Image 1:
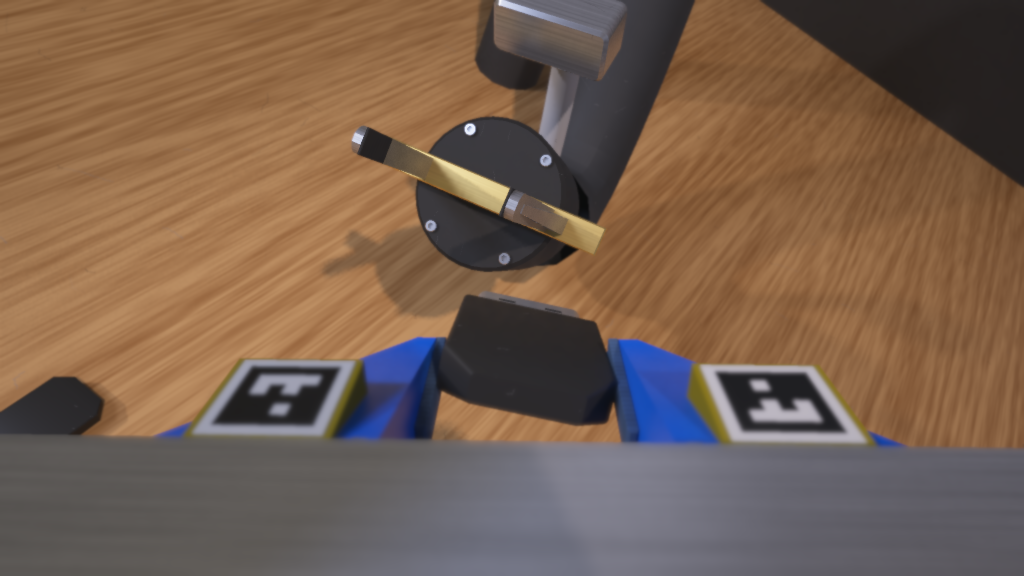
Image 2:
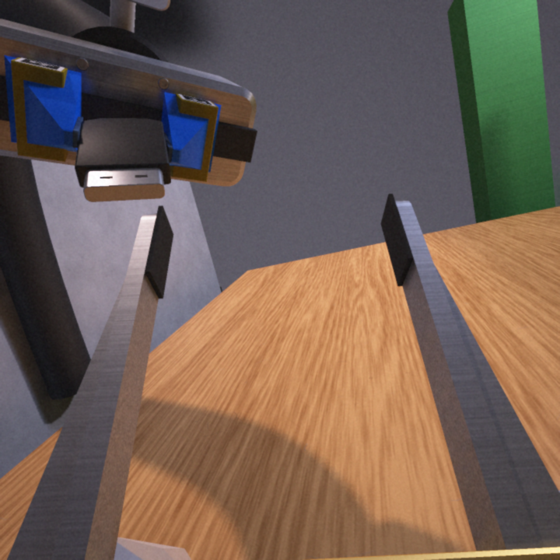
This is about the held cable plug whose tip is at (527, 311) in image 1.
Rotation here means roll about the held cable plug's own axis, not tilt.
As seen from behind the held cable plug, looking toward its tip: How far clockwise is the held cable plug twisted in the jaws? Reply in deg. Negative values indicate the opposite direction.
12
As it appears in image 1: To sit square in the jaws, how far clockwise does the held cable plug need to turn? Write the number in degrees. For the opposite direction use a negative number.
-12
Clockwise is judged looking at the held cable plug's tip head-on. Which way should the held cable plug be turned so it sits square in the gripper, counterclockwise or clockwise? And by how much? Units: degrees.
clockwise, 12 degrees
